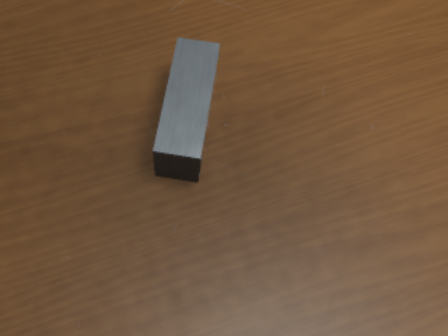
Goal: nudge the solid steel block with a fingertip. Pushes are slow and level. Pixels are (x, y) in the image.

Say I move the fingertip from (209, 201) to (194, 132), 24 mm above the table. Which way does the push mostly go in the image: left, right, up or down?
up

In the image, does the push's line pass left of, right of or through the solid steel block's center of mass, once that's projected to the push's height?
Through it

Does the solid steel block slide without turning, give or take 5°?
Yes.
